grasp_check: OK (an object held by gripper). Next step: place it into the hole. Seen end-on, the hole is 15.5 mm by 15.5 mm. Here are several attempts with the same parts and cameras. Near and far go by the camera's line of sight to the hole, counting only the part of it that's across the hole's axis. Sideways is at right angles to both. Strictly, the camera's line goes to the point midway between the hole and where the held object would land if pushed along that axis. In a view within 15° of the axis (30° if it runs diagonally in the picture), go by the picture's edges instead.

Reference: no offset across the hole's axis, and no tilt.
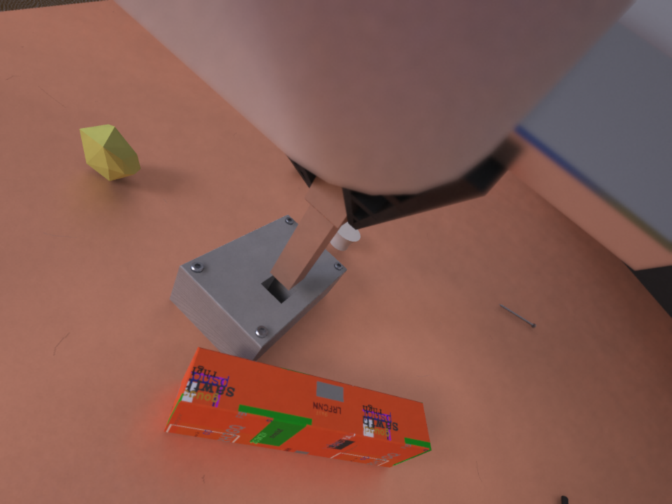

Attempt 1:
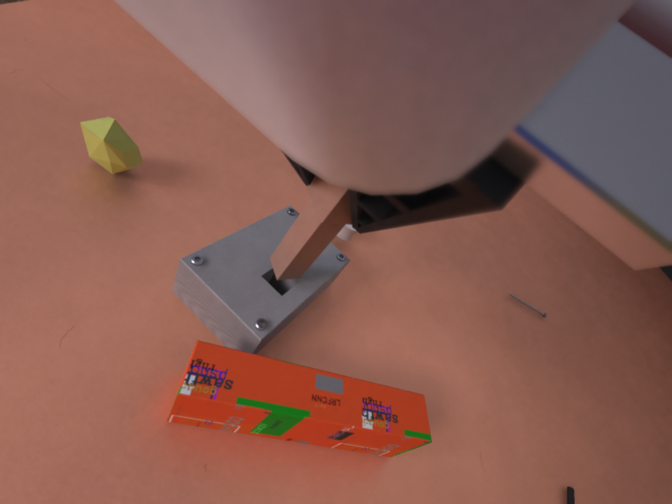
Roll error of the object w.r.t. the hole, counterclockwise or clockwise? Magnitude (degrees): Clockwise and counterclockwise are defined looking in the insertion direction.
29 degrees clockwise
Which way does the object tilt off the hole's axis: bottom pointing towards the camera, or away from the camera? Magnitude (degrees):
1 degree away
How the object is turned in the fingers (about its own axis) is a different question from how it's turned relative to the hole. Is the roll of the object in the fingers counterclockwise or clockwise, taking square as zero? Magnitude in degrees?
29 degrees clockwise
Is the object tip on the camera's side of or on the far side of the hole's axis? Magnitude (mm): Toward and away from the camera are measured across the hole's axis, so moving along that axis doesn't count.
2 mm to the far side
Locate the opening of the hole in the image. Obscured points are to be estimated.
(280, 278)
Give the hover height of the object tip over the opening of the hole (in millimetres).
7

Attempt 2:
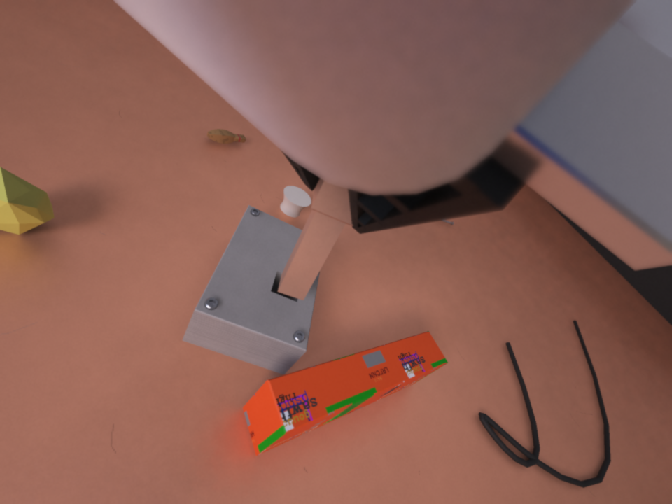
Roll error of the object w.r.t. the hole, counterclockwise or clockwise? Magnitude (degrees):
1 degree counterclockwise
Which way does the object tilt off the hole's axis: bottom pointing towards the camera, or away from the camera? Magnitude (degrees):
7 degrees towards
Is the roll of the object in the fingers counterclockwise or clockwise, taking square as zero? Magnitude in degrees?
29 degrees counterclockwise
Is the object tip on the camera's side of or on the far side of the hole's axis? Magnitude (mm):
9 mm to the camera's side
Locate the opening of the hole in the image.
(287, 286)
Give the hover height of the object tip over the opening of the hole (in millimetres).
11

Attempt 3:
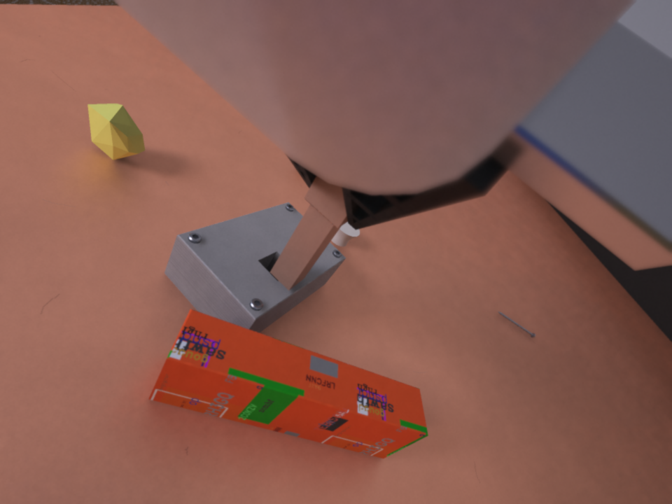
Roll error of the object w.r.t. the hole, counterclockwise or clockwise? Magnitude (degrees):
3 degrees counterclockwise
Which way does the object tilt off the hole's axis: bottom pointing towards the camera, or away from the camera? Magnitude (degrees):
3 degrees away
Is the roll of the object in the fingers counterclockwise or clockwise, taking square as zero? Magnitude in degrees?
0 degrees
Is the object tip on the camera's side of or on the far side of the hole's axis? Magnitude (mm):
4 mm to the camera's side
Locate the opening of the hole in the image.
(277, 265)
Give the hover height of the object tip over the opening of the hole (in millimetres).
2

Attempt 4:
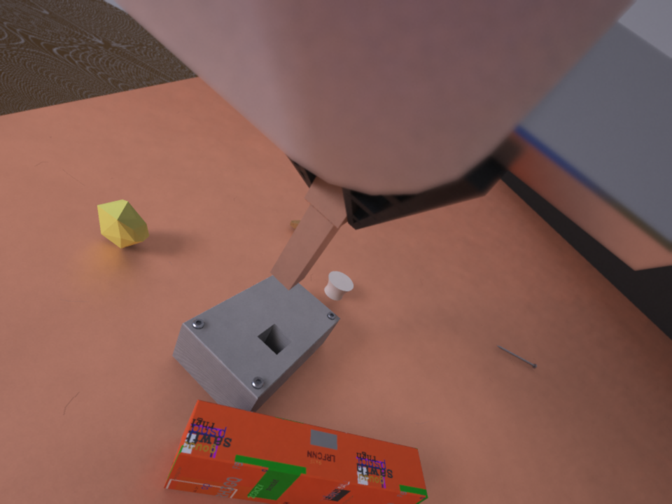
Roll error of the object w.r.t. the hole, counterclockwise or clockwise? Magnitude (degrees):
3 degrees counterclockwise
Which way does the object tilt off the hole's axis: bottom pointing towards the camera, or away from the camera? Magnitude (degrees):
7 degrees away
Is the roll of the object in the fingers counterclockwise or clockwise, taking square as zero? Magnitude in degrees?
0 degrees
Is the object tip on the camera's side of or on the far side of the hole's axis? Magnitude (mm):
4 mm to the far side
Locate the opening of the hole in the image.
(275, 338)
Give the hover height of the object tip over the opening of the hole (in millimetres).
41

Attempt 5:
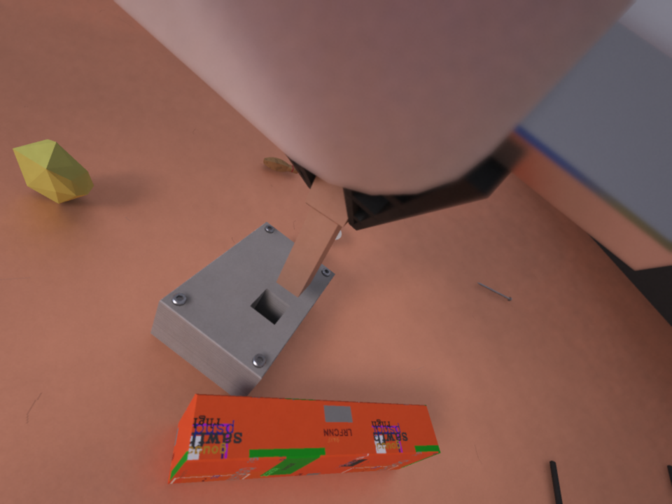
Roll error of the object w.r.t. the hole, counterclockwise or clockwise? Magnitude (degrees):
2 degrees clockwise
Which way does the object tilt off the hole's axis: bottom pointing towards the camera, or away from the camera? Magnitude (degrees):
3 degrees towards
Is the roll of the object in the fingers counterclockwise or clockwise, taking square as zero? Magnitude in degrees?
6 degrees counterclockwise
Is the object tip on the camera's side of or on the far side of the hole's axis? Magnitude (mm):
11 mm to the far side
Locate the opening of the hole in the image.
(270, 305)
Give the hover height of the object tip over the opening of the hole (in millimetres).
12

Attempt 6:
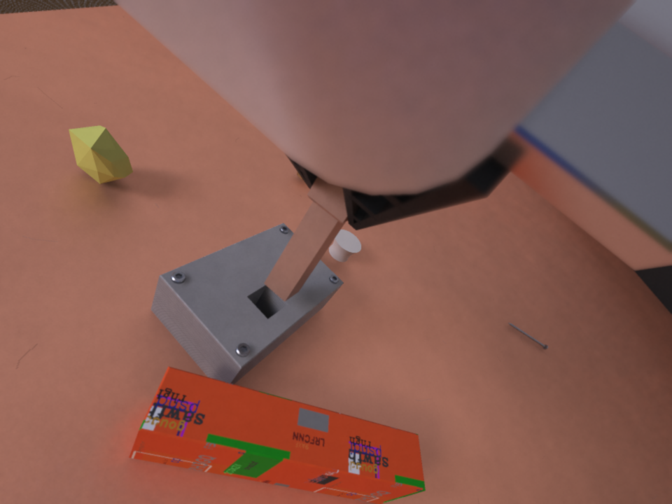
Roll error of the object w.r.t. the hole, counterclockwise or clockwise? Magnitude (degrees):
3 degrees counterclockwise
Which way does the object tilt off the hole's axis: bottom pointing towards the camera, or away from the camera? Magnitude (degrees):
13 degrees towards
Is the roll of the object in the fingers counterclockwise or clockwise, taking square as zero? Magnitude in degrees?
0 degrees
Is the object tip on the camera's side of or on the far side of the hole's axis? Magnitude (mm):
2 mm to the far side
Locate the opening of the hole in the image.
(268, 300)
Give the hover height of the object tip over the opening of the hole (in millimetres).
11

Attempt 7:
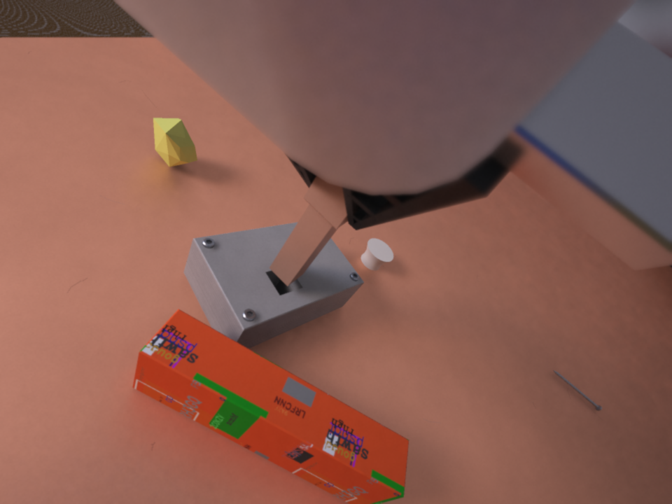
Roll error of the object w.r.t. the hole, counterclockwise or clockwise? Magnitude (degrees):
17 degrees counterclockwise
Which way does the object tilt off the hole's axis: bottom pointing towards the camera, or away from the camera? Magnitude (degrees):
2 degrees away
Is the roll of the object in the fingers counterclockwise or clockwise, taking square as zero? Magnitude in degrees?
0 degrees
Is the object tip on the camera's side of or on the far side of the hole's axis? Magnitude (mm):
2 mm to the far side
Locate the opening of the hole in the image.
(284, 280)
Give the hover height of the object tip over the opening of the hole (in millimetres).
5
